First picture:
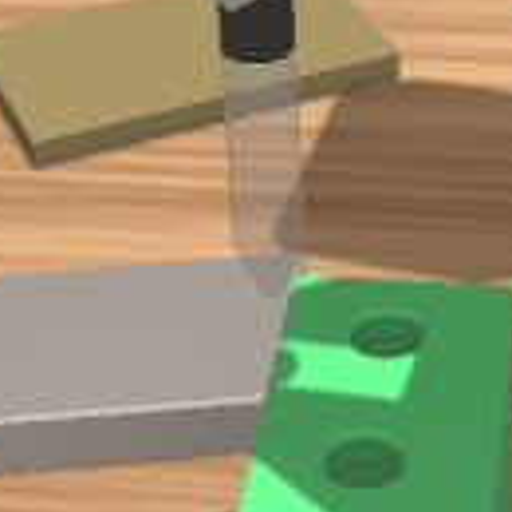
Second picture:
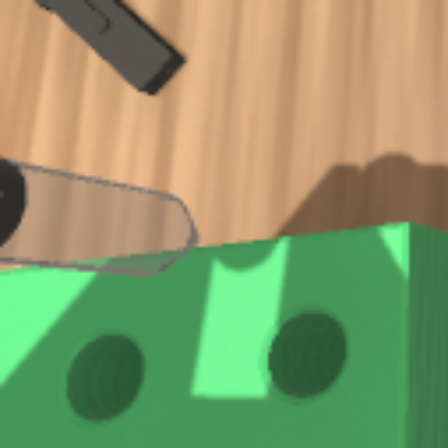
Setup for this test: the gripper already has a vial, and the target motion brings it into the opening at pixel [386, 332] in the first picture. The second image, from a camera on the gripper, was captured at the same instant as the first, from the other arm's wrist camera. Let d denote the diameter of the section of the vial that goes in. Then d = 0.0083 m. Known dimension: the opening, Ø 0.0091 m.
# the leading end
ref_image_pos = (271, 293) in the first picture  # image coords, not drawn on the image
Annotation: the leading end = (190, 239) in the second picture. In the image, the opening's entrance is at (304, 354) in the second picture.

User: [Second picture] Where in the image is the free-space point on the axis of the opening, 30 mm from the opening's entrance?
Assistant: (156, 356)
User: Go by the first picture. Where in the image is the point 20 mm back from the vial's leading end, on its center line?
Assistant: (263, 148)
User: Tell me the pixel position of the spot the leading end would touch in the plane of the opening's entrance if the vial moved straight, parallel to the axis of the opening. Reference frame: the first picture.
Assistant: (276, 368)
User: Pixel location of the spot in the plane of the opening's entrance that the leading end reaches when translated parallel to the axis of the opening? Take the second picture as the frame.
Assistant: (240, 247)
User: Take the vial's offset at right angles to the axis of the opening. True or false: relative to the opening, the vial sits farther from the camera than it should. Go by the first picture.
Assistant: False
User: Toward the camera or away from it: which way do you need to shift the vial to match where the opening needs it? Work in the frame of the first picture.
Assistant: Away
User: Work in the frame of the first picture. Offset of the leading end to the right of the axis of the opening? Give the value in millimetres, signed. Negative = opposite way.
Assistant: -13.6
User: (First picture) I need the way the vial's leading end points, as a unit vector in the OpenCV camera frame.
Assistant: [0.04, 0.86, 0.52]
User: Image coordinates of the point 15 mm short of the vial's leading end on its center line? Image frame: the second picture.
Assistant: (108, 227)
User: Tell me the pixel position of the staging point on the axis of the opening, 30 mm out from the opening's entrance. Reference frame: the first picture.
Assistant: (381, 122)
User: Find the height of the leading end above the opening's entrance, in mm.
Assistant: 11.1
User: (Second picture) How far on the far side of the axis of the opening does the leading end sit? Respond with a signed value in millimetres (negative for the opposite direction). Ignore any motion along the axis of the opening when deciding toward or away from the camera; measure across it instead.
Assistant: 10.4
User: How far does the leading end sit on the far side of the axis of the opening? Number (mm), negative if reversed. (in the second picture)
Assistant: 10.4
